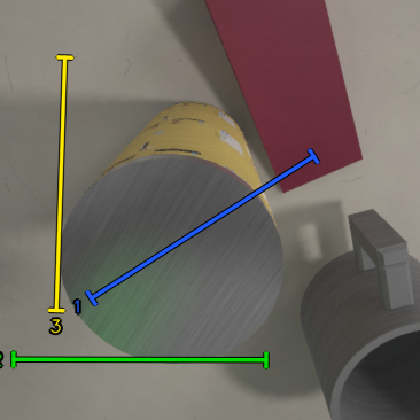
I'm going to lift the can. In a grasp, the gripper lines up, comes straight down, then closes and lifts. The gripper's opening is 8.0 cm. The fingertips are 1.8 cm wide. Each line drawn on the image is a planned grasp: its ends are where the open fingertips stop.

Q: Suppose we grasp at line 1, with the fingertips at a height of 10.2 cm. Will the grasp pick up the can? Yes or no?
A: Yes
